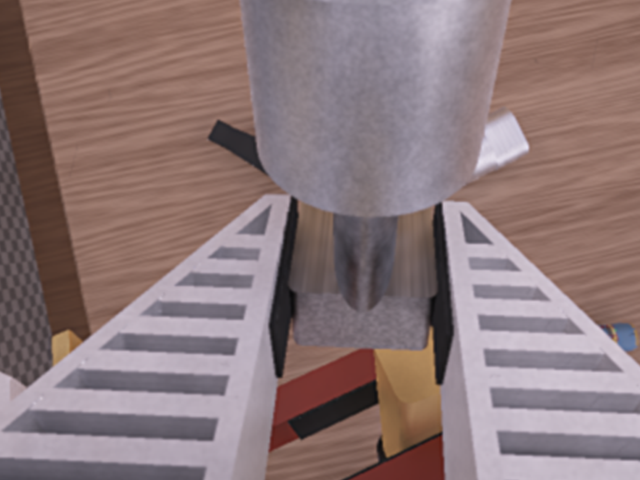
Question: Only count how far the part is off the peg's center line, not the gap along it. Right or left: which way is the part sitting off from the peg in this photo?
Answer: left

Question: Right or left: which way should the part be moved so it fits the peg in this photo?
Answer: right

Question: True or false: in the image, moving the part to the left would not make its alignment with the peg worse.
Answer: False

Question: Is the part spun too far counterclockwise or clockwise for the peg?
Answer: Clockwise

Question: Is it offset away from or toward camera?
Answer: Toward

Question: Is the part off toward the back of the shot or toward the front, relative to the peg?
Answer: Toward the front

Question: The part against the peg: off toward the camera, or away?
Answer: toward the camera

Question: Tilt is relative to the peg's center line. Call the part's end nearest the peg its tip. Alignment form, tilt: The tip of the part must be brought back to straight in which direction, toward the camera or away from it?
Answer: The tip must be brought back 3° away from the camera.

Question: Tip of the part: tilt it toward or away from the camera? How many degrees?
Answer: Away, 3°

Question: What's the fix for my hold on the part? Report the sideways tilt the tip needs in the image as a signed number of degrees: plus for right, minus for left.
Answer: 5°

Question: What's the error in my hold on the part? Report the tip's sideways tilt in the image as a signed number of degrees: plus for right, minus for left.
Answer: -5°
